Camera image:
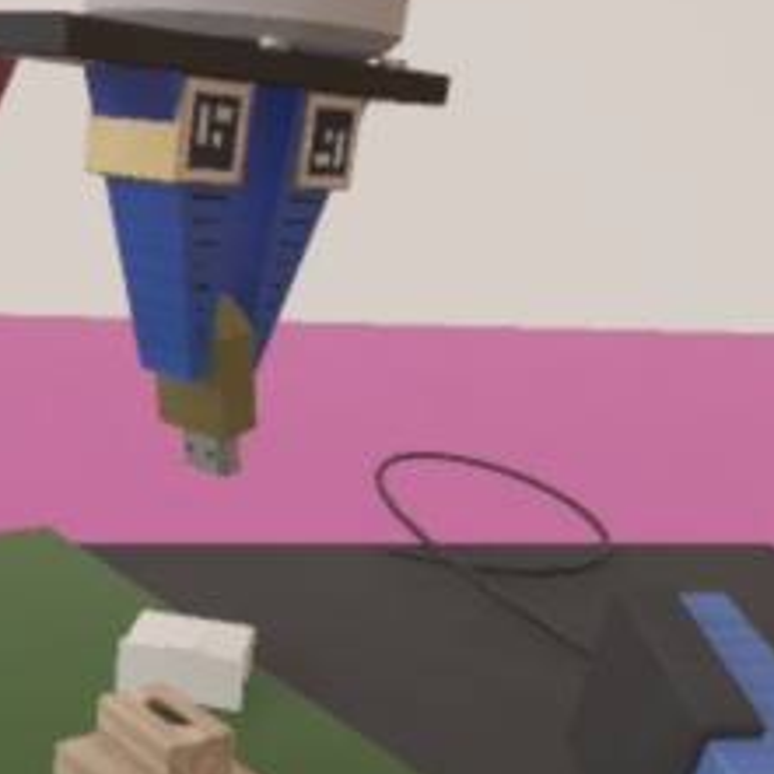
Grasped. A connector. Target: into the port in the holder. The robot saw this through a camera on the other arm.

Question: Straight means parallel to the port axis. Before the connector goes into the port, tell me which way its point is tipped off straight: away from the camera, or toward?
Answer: Away
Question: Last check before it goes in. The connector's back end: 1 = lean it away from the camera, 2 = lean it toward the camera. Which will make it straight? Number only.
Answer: 1
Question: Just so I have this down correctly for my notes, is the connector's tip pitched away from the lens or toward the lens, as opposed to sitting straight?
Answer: Away
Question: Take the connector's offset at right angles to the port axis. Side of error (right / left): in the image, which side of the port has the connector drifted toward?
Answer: Right
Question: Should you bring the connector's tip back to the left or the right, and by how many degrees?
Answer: The left, 8°
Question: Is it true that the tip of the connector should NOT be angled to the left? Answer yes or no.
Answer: no
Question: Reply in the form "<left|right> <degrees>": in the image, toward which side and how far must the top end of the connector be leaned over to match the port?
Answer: right 8
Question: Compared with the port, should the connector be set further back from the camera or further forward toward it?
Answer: Further forward
